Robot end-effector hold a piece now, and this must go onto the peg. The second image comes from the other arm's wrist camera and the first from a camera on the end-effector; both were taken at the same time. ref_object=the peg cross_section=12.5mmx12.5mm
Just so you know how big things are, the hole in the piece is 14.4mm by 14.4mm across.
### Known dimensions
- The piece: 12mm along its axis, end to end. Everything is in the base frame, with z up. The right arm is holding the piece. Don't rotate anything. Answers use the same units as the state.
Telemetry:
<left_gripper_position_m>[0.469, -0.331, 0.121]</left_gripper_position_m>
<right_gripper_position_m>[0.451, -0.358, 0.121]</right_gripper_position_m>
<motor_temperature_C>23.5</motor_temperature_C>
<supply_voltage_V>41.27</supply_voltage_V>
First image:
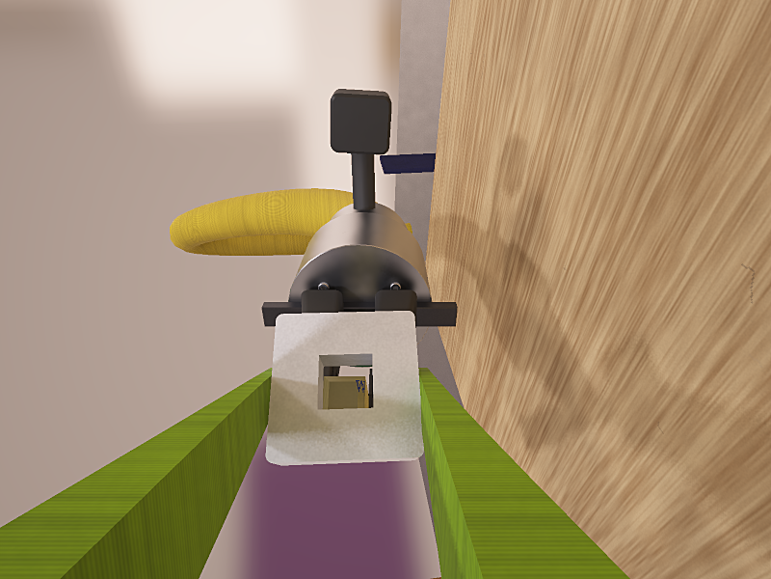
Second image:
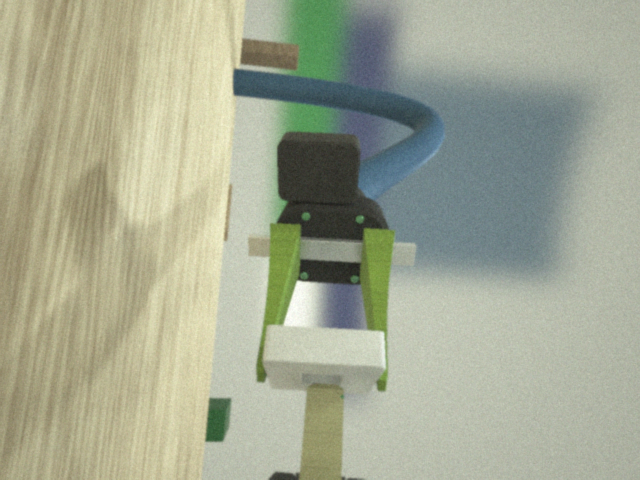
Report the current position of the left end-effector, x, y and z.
[0.469, -0.331, 0.121]
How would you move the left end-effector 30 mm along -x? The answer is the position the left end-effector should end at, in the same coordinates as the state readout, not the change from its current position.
[0.439, -0.331, 0.121]
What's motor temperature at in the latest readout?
23.5 C
